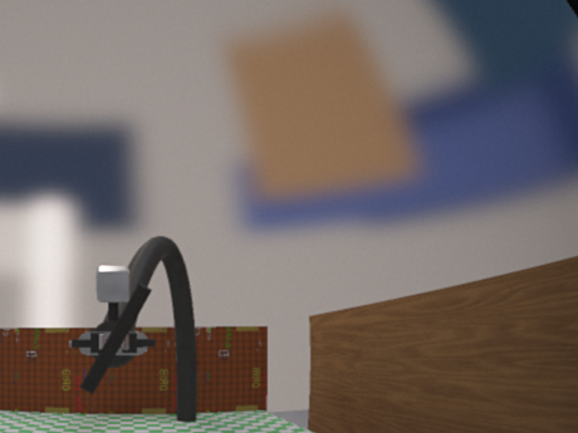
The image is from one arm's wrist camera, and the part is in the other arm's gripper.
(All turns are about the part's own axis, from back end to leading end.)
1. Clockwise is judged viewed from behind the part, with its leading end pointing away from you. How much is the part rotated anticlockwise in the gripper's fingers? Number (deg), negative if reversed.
30
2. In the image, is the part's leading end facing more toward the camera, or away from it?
toward
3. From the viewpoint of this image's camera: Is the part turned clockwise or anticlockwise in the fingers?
clockwise
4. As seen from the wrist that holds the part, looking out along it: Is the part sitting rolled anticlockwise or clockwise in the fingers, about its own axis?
anticlockwise
